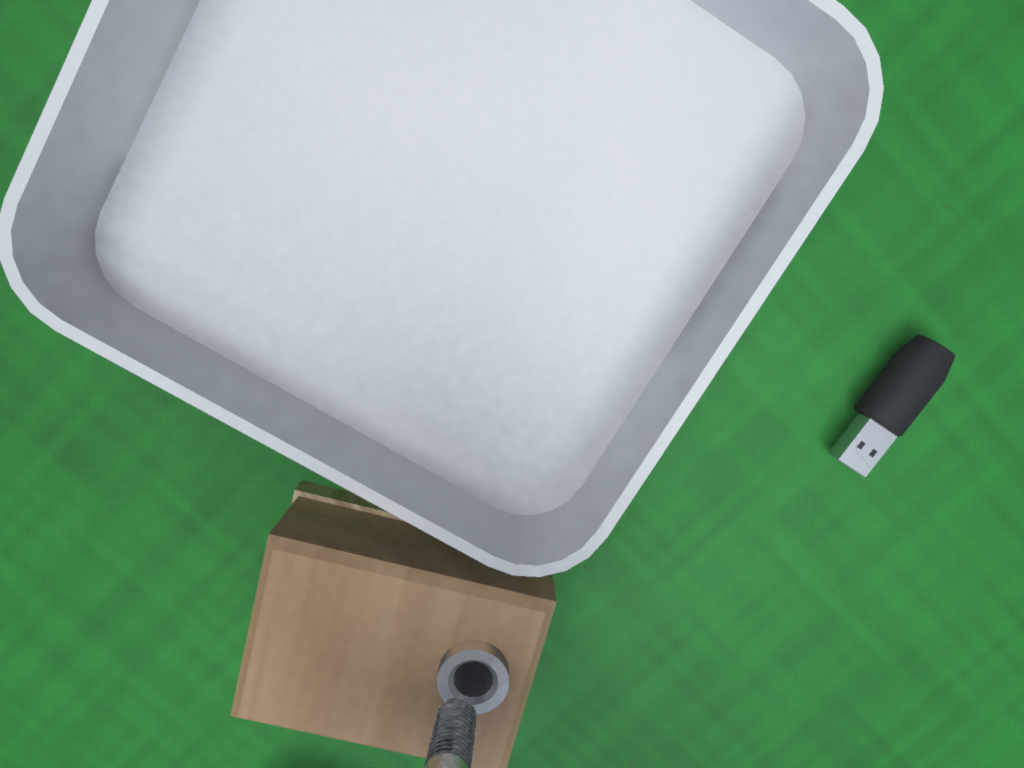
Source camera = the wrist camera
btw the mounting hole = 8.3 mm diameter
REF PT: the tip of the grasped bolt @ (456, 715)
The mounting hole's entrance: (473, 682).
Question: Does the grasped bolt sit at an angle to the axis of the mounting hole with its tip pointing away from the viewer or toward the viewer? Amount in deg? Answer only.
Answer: away, 7.5°

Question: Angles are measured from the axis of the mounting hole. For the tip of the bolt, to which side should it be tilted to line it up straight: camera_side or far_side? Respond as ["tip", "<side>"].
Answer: ["tip", "camera_side"]

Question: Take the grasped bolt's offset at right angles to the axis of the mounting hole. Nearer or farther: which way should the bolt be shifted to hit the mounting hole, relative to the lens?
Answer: Nearer

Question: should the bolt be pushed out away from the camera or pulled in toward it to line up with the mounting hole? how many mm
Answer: pulled in toward the camera, 1.2 mm

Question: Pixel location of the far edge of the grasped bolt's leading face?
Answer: (455, 735)

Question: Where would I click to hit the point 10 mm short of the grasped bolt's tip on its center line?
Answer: (451, 746)

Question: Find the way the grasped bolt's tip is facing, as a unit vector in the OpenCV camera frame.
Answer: [0.02, -0.07, 1.00]

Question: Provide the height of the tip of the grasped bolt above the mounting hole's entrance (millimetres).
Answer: 8.9 mm

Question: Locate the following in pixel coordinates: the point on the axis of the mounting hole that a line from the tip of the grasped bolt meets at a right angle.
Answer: (471, 711)

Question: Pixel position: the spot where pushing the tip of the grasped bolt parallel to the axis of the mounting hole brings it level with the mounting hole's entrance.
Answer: (459, 686)

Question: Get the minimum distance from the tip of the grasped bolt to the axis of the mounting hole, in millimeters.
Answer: 3.0 mm
